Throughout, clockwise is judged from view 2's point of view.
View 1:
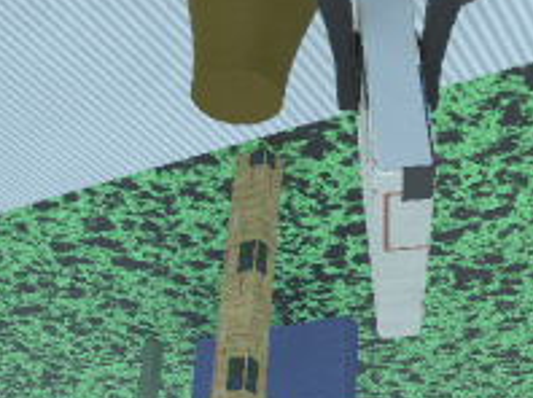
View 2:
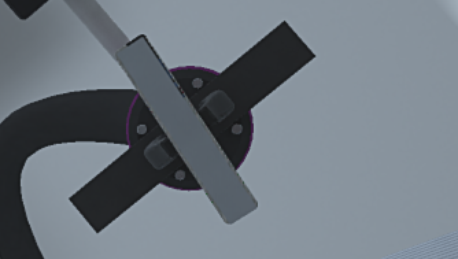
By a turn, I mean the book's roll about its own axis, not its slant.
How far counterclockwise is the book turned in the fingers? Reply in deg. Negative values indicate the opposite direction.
-7
